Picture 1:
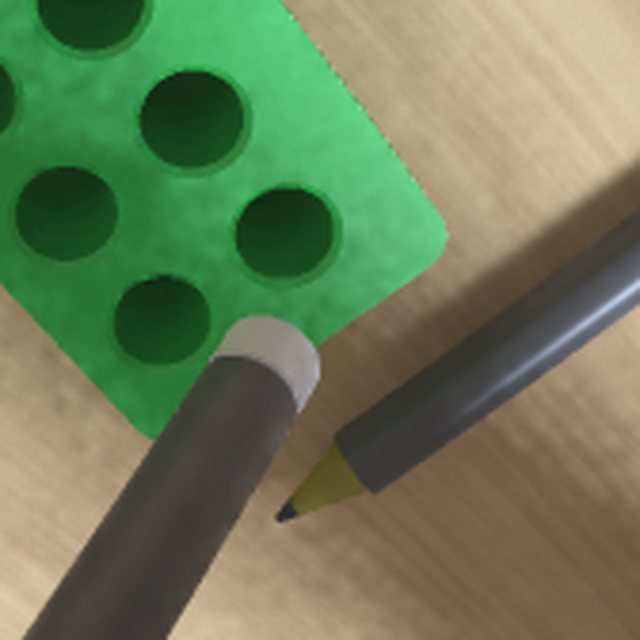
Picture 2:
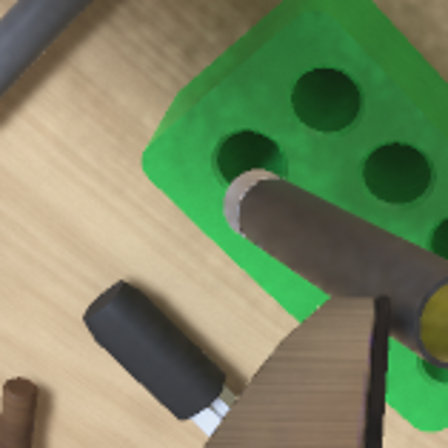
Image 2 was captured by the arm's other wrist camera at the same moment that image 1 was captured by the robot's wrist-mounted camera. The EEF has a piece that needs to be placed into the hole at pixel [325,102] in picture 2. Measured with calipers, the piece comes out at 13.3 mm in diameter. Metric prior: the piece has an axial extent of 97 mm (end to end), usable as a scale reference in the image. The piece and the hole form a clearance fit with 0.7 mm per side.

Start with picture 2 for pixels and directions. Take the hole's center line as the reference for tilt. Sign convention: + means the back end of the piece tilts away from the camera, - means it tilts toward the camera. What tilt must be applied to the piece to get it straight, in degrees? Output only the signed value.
+23.7

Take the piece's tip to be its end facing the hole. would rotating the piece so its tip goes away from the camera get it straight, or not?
no

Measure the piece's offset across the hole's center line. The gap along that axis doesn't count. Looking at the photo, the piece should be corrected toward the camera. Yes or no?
Yes

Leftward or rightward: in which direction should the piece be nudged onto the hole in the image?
Rightward

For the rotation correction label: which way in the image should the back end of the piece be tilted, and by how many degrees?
Left, 23.1°

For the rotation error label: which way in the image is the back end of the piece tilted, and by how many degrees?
Right, 23.1°

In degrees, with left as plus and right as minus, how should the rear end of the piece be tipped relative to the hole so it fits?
+23.1°
